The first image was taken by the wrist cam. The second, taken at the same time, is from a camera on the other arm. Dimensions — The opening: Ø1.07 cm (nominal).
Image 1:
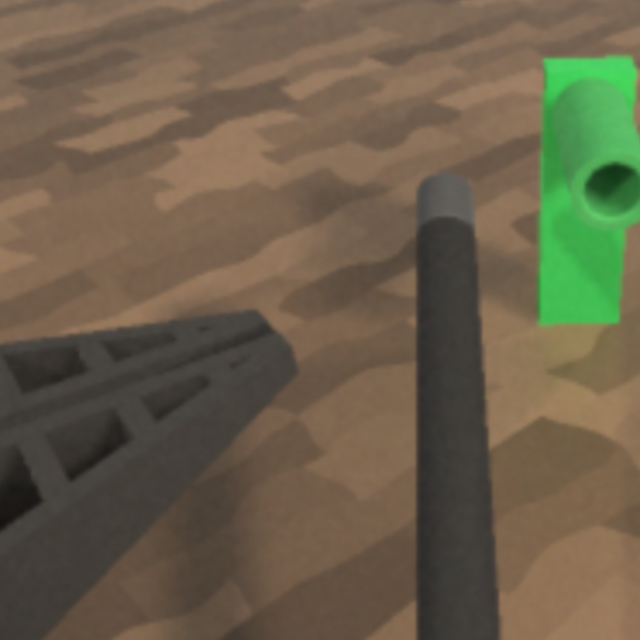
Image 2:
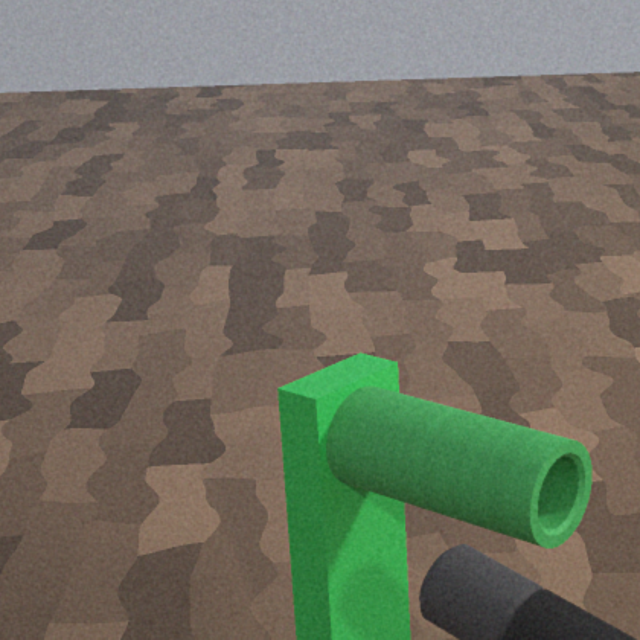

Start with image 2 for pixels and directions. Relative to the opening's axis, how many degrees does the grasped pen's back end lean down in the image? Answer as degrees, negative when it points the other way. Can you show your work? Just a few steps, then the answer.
Leading end at (440, 578)
10 mm back along its center line: (505, 615)
If it were straight, that would be at (505, 601)
The difference has a component of 14.3 px down in the image
At about 8.59 px/mm, that's 14.3 / 8.59 = 1.7 mm
Its back end leans asin(1.7 / 10) = 10° that way, so its leading end points up in the image
So: 10

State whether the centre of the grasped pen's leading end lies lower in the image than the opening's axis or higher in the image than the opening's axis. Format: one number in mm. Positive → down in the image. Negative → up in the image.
15.3

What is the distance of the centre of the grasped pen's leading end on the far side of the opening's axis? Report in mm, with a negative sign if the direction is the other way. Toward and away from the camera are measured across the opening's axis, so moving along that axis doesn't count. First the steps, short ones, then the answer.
Image 2: leading end at (440, 578), opening at (562, 494)
Image 1: leading end at (444, 191), opening at (613, 192)
Let g be the gap along the axis, d the offset away from image 2's camera, and s the offset downward in image 2
s ≈ 15.3 mm
In image 2 it looks -11.5 mm out along the axis: 0.86 g + 0.51 d - 0.02 s = -11.5
In image 1 it looks -28.6 mm across the axis (right is positive): 0.62 d - 0.78 s = -28.6
Solving: g = 2.9 mm, d = -26.9 mm
So: -26.9

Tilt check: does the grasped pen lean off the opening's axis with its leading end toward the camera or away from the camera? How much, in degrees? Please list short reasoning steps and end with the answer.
Leading end at (440, 578)
10 mm back along its center line: (505, 615)
If it were straight, that would be at (505, 601)
The difference has a component of 5.6 px away from the camera
At about 4.36 px/mm, that's 5.6 / 4.36 = 1.3 mm
Its back end leans asin(1.3 / 10) = 7° that way, so its leading end points toward the camera
So: 7° toward
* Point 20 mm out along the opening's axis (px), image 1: (629, 244)
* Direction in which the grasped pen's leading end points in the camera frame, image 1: [-0.02, -0.67, 0.75]
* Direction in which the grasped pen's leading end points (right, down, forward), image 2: [-0.83, -0.35, 0.43]
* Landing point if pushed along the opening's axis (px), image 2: (422, 571)
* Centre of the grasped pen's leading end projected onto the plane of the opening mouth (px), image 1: (444, 184)

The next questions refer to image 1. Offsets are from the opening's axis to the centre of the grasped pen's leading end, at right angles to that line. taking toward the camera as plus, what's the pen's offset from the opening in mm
+7.0 mm

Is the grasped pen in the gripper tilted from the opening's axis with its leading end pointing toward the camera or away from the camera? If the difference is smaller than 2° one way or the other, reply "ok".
Toward

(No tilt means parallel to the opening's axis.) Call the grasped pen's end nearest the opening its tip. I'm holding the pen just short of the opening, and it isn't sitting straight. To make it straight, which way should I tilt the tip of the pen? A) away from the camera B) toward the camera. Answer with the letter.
A
